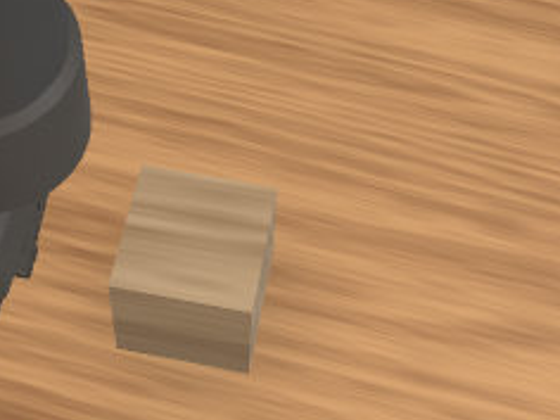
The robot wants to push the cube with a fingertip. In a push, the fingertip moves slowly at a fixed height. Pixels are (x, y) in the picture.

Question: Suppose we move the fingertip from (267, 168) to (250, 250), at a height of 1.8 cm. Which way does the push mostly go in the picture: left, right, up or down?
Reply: down

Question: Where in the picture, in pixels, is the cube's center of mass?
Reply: (195, 269)

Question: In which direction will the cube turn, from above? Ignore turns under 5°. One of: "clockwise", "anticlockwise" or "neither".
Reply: clockwise
